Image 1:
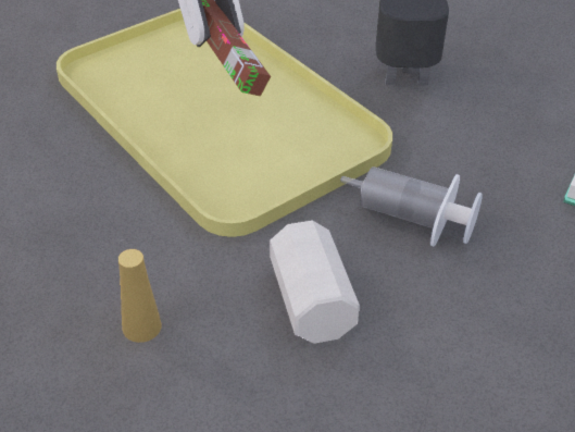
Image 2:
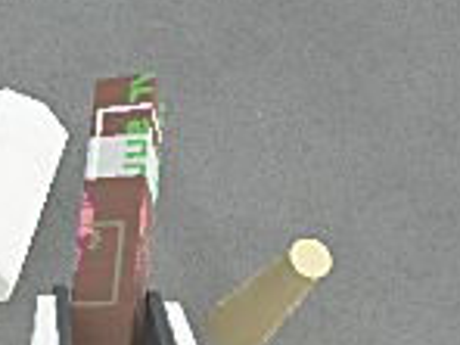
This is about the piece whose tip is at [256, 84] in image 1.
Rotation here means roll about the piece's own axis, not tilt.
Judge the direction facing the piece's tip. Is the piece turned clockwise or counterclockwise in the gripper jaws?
Clockwise
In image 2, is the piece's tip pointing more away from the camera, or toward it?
Away
